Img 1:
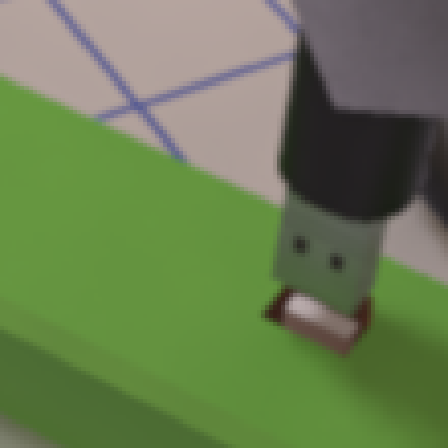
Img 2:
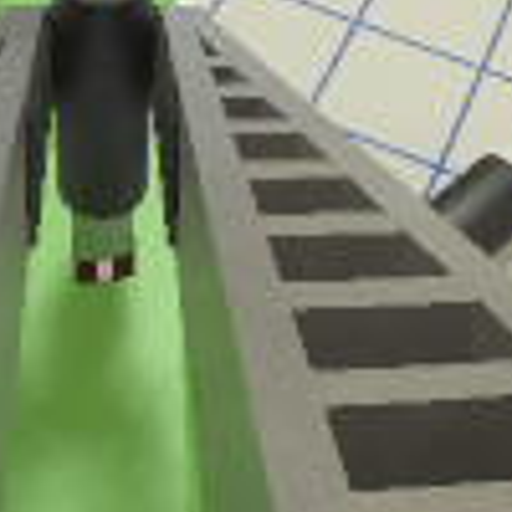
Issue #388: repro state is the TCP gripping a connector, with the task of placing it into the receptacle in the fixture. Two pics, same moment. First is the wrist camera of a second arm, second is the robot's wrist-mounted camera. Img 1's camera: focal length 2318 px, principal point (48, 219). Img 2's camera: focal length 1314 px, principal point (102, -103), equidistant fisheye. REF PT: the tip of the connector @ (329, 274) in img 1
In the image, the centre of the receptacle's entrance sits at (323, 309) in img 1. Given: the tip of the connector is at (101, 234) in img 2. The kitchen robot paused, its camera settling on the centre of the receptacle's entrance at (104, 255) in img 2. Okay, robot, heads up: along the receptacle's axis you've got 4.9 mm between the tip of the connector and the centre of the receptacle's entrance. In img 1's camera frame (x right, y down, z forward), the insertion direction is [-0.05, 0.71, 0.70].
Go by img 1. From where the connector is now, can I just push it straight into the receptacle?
Yes. It's lined up and straight, so slide it straight in.
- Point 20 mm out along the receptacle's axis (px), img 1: (354, 147)
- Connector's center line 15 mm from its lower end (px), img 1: (353, 151)
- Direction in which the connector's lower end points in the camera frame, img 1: [-0.05, 0.71, 0.70]
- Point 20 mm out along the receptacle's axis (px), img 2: (105, 163)
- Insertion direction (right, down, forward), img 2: [0.00, 0.75, 0.67]
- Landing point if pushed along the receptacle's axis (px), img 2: (101, 255)
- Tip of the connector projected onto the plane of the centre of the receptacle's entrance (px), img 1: (322, 312)
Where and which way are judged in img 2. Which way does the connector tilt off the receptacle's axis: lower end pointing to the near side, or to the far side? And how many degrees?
0°
